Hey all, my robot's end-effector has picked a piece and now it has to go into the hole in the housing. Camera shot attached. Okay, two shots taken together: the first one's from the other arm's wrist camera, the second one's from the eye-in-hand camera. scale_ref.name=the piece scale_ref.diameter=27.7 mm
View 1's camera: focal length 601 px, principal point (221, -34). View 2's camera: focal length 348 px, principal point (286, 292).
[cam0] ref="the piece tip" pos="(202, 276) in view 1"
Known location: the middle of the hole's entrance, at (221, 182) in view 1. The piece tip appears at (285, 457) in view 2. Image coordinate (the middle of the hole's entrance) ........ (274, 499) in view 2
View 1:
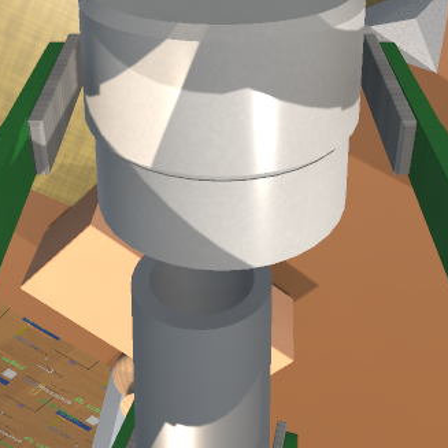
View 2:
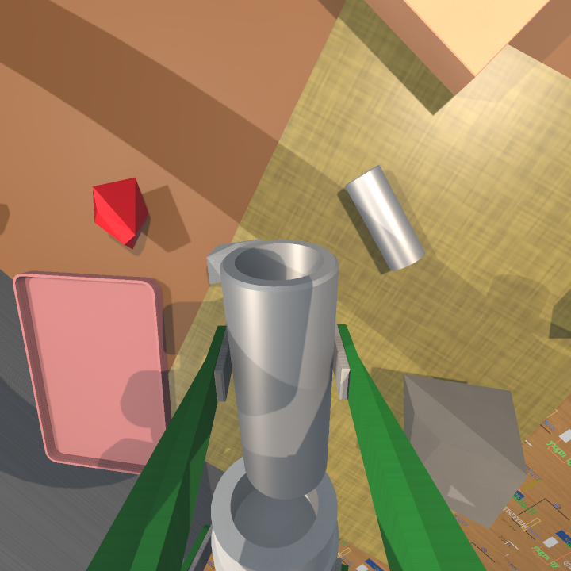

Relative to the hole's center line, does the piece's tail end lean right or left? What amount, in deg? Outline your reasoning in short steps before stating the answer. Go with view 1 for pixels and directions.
Leading end at (202, 276)
30 mm back along its center line: (202, 406)
If it were straight, that would be at (203, 399)
The difference has a component of 0.2 px left
At about 4.83 px/mm, that's 0.2 / 4.83 = 0.0 mm
Its tail end leans asin(0.0 / 30) = 0° that way
Answer: 0 degrees
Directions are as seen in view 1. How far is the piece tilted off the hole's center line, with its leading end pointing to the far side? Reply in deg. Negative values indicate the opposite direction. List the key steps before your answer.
Leading end at (202, 276)
30 mm back along its center line: (202, 406)
If it were straight, that would be at (203, 399)
The difference has a component of 7.8 px to the near side
At about 4.52 px/mm, that's 7.8 / 4.52 = 1.7 mm
Its tail end leans asin(1.7 / 30) = 3° that way, so its leading end points to the far side
Answer: 3
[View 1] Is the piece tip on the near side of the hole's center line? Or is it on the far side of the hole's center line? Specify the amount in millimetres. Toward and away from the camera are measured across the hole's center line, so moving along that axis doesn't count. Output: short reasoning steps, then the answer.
View 1: leading end at (202, 276), hole at (221, 182)
View 2: leading end at (285, 457), hole at (274, 499)
Let g be the gap along the axis, d the offset away from view 1's camera, and s the offset to the right in view 1
s ≈ -3.9 mm
In view 1 it looks 17.3 mm out along the axis: 0.84 g - 0.55 d - 0.01 s = 17.3
In view 2 it looks 11.9 mm out along the axis: 0.54 g + 0.79 d + 0.28 s = 11.9
Solving: g = 21.6 mm, d = 1.7 mm
Answer: far side, 1.7 mm
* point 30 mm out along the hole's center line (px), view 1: (221, 317)
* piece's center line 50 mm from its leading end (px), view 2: (281, 337)
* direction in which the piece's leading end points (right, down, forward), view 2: [0.02, 0.87, 0.49]
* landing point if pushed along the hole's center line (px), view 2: (286, 498)
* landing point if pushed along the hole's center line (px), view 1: (201, 178)
